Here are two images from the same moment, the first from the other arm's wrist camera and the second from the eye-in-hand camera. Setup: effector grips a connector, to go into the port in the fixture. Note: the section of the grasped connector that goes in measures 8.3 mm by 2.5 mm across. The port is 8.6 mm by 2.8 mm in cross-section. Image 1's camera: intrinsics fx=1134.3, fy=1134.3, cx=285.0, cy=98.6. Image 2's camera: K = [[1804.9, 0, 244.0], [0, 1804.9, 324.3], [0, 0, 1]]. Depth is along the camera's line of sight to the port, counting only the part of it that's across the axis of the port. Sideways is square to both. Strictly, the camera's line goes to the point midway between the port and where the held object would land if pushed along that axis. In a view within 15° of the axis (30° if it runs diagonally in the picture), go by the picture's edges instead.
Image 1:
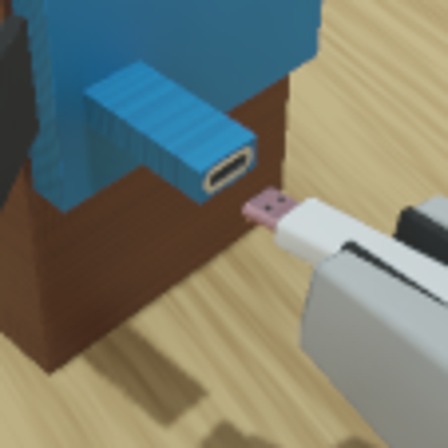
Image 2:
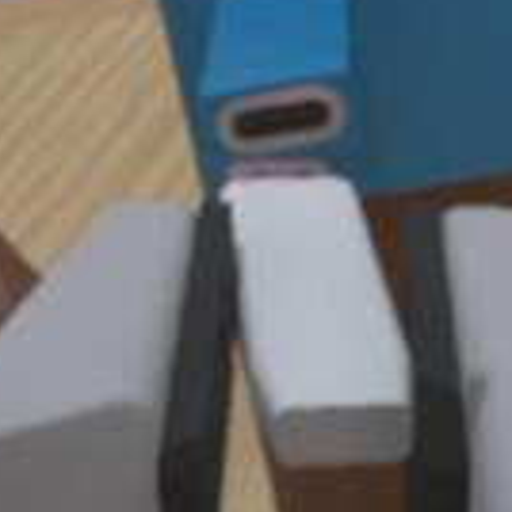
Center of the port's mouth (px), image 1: (228, 169)
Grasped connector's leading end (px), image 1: (256, 200)
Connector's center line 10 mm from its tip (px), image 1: (309, 229)
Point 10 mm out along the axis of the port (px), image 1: (274, 200)
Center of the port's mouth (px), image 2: (280, 120)
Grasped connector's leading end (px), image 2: (277, 173)
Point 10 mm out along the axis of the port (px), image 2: (277, 166)
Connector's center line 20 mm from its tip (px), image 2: (304, 278)
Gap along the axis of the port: 6.7 mm
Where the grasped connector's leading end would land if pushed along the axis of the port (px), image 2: (280, 142)
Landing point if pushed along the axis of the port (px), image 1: (226, 180)

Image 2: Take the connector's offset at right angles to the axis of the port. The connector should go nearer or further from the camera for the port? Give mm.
Nearer, 2.0 mm.

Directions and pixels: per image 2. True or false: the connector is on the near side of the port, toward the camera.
False

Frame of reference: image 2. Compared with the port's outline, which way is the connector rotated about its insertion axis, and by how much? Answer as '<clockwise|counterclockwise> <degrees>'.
clockwise 11

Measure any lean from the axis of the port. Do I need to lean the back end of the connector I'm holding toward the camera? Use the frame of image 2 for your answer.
No.

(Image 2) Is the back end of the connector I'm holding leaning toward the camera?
Yes.

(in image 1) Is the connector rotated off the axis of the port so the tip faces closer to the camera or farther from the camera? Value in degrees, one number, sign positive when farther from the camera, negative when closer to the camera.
-5
